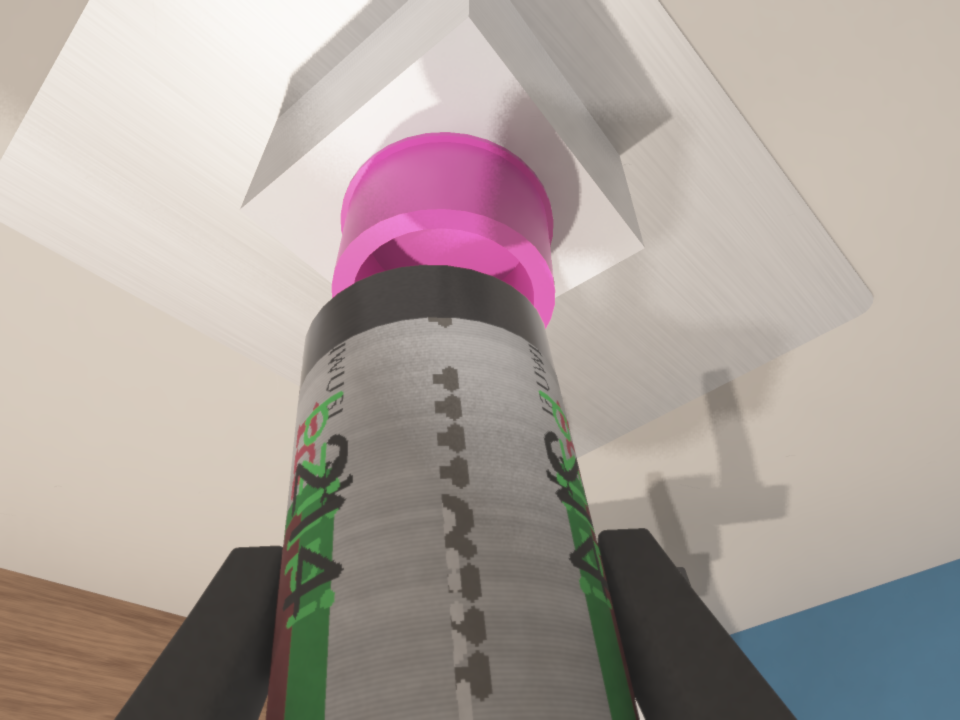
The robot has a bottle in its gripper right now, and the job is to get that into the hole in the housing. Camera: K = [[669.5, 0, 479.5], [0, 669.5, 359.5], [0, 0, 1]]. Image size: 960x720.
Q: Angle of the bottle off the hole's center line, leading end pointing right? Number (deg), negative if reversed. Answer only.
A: -6
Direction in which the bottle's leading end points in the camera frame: [-0.10, -0.73, 0.67]
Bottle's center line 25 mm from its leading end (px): [434, 450]
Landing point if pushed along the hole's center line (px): [436, 220]
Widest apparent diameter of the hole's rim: 181 px
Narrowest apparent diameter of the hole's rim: 134 px
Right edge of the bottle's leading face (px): [535, 350]

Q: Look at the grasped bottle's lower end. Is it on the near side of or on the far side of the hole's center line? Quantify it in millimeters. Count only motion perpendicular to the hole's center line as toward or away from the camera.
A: 28 mm to the near side

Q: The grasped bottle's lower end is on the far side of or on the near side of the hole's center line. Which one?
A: Near side
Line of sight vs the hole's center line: 43 degrees
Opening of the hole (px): [443, 302]
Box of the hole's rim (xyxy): [353, 228, 534, 363]
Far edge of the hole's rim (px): [439, 363]
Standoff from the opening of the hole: 47 mm
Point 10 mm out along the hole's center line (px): [442, 327]
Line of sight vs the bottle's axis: 47 degrees
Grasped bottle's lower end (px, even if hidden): [427, 352]
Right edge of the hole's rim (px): [533, 308]
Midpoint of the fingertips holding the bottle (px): [445, 573]
